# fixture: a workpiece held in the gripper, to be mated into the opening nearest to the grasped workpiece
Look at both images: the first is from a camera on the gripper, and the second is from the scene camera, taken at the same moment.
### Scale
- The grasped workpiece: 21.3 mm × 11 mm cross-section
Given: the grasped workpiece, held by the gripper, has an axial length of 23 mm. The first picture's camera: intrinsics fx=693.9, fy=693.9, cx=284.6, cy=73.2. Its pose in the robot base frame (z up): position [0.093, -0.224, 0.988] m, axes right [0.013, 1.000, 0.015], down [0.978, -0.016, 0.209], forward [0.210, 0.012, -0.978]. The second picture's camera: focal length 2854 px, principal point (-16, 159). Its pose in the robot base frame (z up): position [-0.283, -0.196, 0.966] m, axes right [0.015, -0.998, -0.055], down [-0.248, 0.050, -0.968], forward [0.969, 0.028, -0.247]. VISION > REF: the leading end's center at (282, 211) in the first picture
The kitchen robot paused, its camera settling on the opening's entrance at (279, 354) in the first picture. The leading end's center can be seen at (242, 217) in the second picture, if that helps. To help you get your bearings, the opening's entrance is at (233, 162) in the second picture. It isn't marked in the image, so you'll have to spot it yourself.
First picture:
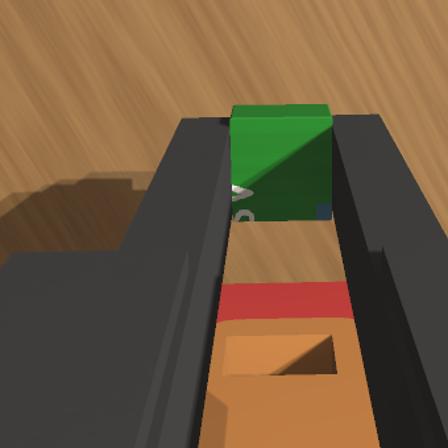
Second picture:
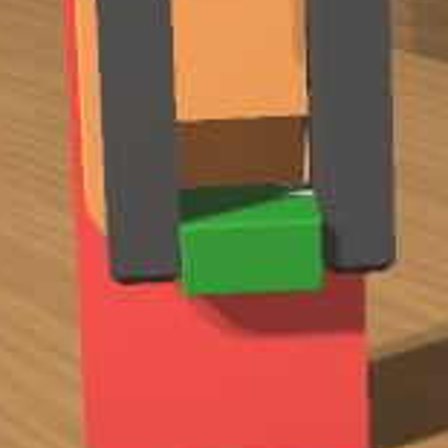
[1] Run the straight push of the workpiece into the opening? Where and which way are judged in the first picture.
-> Yes. It's lined up and straight, so guide it straight in.
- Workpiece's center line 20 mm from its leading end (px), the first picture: (281, 124)
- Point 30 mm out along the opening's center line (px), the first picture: (277, 235)
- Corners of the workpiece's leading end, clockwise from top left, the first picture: (235, 202), (328, 201), (331, 221), (232, 222)
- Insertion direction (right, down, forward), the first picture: [0.01, 0.98, 0.21]
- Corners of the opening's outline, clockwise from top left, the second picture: (156, 122), (307, 114), (310, 202), (160, 209)
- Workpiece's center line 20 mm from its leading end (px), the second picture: (251, 253)
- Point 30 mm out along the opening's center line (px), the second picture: (246, 208)
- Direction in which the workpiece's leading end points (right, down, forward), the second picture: [0.02, -0.25, 0.97]
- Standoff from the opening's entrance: 35.7 mm
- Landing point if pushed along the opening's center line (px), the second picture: (227, 161)
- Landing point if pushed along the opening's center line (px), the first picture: (284, 354)
